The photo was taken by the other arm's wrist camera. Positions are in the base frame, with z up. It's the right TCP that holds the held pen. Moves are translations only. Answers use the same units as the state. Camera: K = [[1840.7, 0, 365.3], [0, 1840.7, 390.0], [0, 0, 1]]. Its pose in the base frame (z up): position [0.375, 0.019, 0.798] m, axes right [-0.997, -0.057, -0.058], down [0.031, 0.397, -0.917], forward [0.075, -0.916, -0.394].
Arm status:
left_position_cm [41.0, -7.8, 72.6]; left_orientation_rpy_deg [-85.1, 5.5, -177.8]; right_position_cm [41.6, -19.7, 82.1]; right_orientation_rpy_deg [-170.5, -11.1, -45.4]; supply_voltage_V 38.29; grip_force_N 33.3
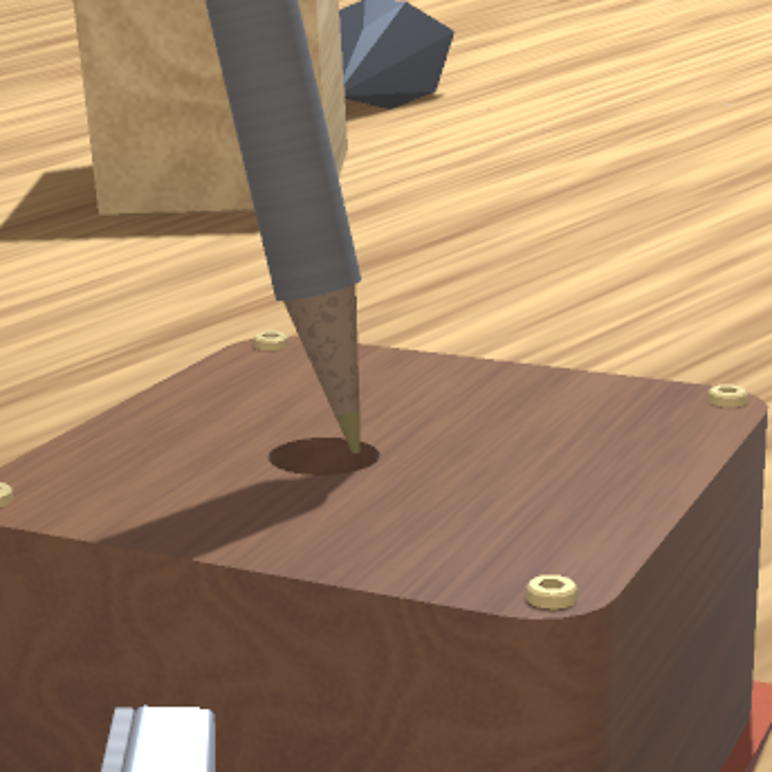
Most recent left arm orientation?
[-85.1, 5.5, -177.8]

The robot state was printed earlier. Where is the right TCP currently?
[41.6, -19.7, 82.1]

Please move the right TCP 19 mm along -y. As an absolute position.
[41.6, -21.6, 82.1]
